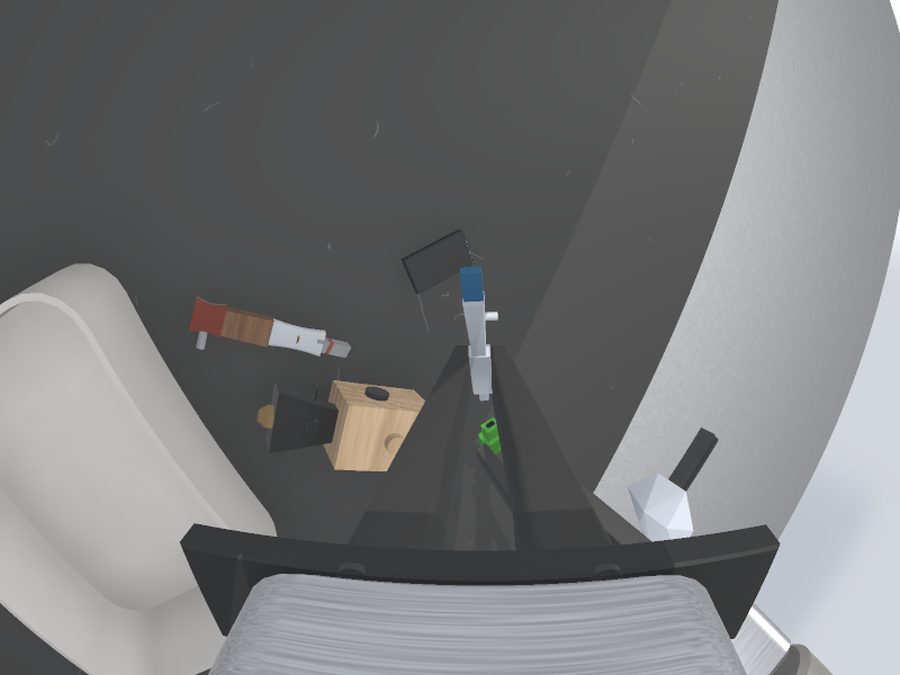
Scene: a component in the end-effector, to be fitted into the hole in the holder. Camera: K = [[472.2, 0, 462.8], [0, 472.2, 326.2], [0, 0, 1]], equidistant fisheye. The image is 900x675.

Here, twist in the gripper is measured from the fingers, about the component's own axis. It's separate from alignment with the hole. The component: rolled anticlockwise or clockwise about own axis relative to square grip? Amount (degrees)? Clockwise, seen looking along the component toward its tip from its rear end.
Hard to tell from this view: somewhere between 29° clockwise and 7° anticlockwise. A closer look or another angle would help.

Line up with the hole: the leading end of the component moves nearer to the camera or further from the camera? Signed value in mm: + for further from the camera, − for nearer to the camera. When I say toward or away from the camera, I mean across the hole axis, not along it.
1.7

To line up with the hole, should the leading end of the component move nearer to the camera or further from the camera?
further

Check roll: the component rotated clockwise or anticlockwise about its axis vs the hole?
clockwise

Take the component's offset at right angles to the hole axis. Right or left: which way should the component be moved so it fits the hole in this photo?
right

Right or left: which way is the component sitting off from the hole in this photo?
left

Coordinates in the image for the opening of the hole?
(490,424)

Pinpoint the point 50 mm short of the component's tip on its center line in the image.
(475,312)

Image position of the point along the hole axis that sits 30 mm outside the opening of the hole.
(486,386)

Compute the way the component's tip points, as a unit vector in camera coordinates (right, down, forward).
[0.09, 0.63, 0.77]

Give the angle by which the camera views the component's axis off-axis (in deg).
30°

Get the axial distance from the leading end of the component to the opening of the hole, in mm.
24.5 mm

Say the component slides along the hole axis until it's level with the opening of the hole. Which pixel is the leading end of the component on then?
(487,428)

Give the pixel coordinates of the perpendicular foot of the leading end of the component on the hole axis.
(487,394)
